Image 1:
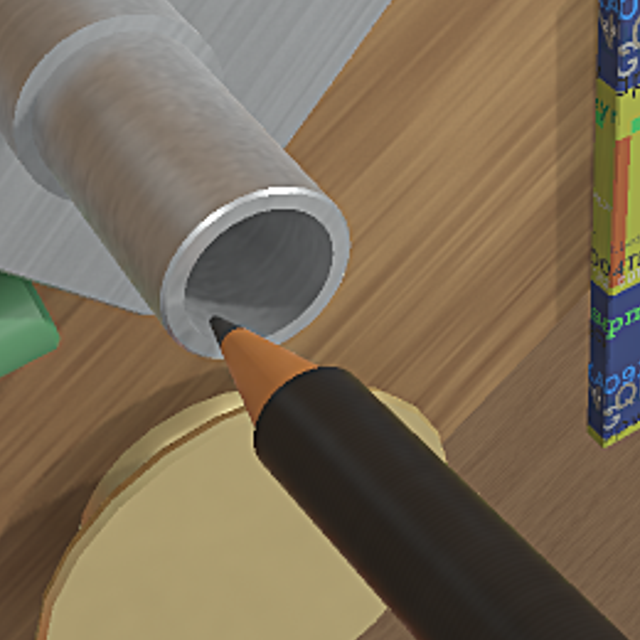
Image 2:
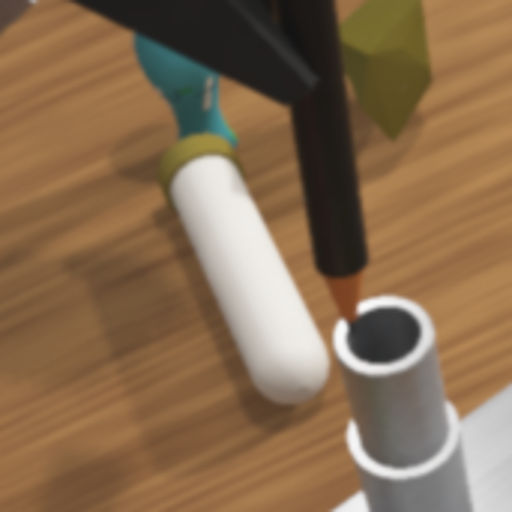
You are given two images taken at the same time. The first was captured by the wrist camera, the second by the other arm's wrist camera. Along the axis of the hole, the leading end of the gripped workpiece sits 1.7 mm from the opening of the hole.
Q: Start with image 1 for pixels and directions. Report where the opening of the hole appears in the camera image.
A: [260, 277]

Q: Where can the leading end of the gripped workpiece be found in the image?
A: [214, 320]

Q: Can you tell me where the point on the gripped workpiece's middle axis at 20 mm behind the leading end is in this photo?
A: [312, 423]

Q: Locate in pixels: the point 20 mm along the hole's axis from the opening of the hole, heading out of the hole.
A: [361, 398]

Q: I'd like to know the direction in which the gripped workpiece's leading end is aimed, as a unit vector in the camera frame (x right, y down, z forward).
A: [-0.61, -0.42, 0.67]

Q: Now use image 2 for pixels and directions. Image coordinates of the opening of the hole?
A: [383, 334]

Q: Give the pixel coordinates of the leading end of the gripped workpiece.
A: [352, 334]

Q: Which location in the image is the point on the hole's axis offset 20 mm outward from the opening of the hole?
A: [369, 270]

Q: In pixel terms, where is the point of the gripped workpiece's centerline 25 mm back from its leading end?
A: [338, 239]

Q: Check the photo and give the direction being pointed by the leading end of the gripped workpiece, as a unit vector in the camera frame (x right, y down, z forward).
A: [0.06, 0.73, 0.68]

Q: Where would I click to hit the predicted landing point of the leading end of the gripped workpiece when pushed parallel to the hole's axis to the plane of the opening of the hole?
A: [353, 339]

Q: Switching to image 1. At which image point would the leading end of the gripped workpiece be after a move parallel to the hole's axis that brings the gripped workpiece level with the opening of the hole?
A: [207, 310]

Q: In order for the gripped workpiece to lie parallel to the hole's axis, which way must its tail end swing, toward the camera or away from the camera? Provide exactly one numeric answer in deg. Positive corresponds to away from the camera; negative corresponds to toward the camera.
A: 8

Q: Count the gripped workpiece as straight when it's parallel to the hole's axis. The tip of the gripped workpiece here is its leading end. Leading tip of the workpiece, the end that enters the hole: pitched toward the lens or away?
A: Away

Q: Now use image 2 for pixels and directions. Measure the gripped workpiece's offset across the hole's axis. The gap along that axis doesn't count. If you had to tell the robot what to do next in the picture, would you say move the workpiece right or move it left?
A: I'd say move it right.

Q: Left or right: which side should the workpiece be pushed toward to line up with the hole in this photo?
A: right
